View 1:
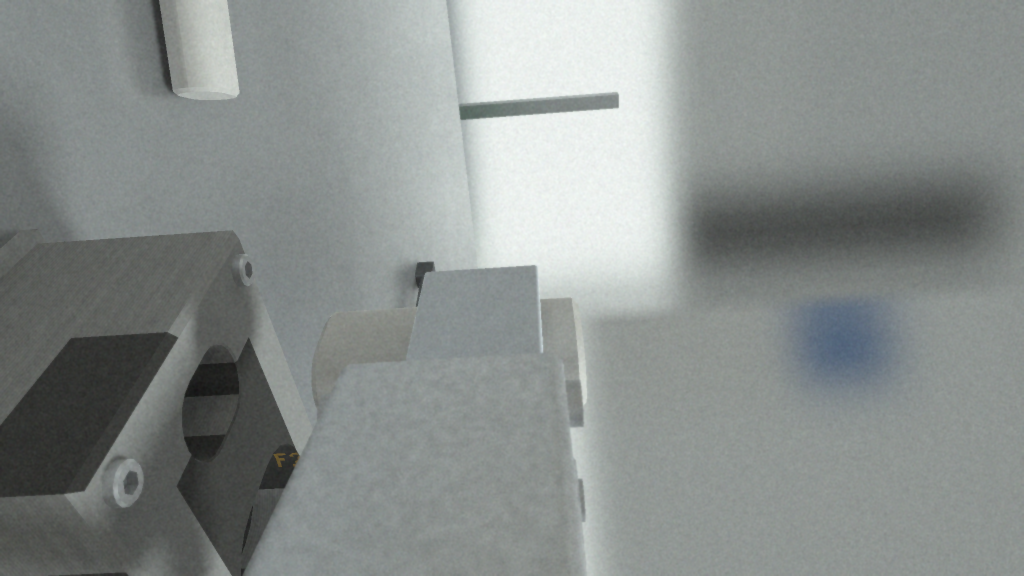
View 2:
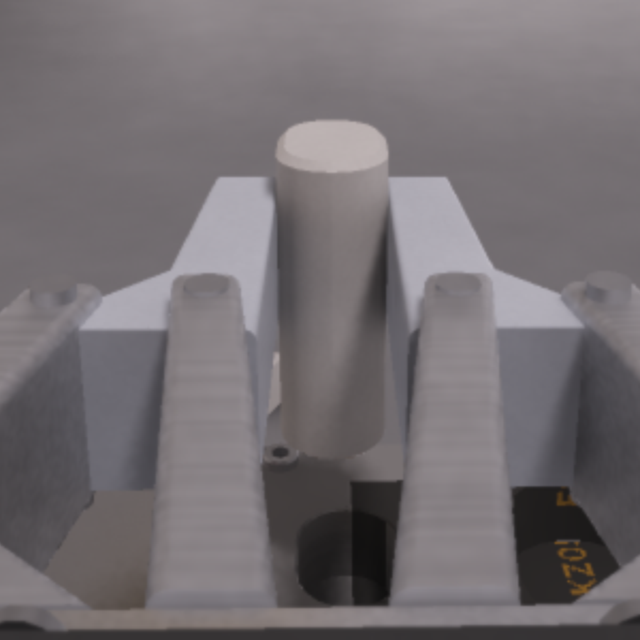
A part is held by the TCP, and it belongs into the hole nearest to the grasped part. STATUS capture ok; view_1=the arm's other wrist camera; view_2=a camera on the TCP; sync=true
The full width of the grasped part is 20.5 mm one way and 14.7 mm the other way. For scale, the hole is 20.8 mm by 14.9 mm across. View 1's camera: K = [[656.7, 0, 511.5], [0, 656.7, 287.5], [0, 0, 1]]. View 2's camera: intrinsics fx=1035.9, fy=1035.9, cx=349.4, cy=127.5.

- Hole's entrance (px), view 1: (214, 400)
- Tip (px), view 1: (328, 366)
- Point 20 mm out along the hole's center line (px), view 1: (331, 394)
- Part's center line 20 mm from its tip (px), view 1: (445, 359)
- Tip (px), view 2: (332, 422)
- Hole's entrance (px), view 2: (348, 553)
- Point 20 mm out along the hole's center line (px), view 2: (348, 434)
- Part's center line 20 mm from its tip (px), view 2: (332, 296)
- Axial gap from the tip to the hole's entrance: 1.90 cm
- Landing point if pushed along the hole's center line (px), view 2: (333, 534)
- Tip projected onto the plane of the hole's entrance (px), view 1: (219, 372)
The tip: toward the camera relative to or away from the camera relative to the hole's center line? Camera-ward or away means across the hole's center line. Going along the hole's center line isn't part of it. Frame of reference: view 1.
Away
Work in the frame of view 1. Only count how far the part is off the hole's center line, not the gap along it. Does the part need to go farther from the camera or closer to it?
Closer to the camera, by 1.7 mm.
